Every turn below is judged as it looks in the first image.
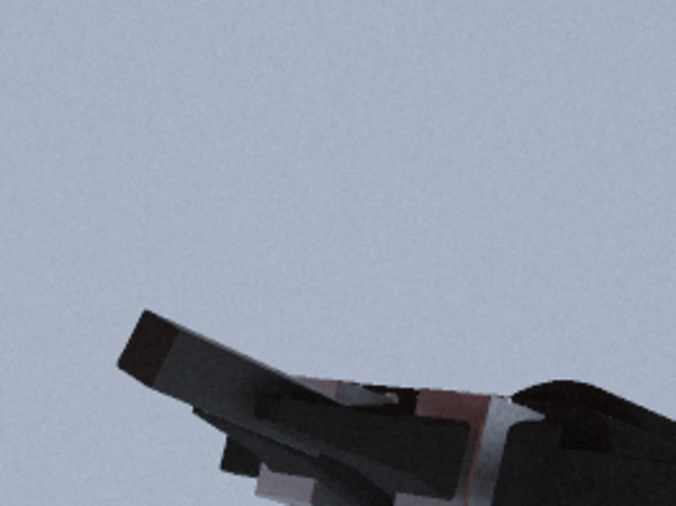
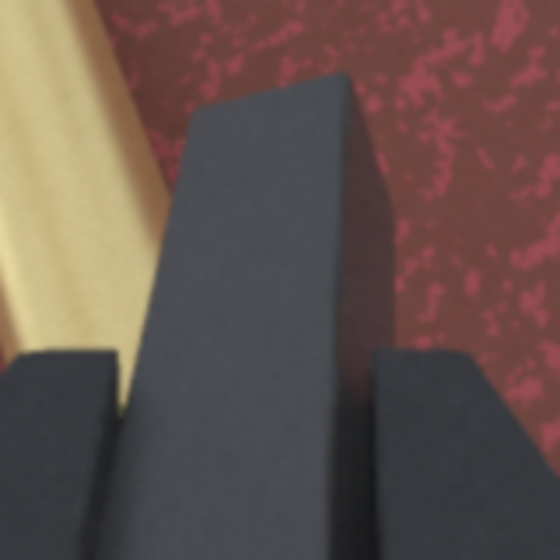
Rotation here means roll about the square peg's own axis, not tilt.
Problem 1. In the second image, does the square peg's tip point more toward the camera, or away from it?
Away

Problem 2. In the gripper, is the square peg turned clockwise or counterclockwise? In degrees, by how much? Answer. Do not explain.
16.9° clockwise
